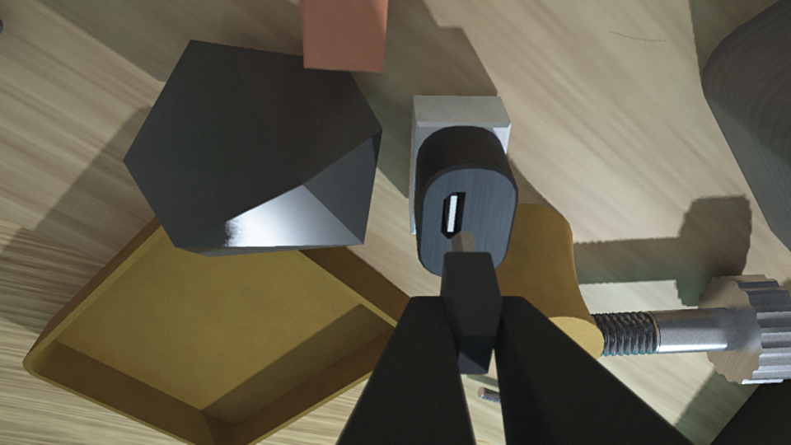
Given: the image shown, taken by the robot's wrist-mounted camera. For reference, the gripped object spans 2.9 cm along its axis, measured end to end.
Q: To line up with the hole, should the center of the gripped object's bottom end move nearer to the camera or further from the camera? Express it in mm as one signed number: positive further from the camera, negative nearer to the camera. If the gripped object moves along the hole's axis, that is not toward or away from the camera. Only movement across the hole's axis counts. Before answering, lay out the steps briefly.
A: Leading end at (458, 254), hole at (452, 216)
Gap along the axis ≈ 14.1 mm
Pushed straight in, it lands at (452, 217)
Its miss has a component of 1.1 px further from the camera
Scale that way ≈ 3.14 px/mm
Offset = 1.1 / 3.14 = 0.4 mm
=> -0.4

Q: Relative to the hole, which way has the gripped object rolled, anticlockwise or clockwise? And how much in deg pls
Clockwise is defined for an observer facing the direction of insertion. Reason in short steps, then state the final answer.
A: Across its leading end, its midline runs from (449, 254) to (468, 254)
Matched to the hole, that would run from (449, 254) to (468, 254)
So it's rolled about 0°
=> 0 degrees
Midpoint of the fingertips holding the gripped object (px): (465, 302)
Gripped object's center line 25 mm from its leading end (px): (472, 340)
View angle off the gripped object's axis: 42 degrees
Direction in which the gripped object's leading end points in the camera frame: [-0.01, -0.62, 0.79]
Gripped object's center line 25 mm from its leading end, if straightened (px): (473, 340)
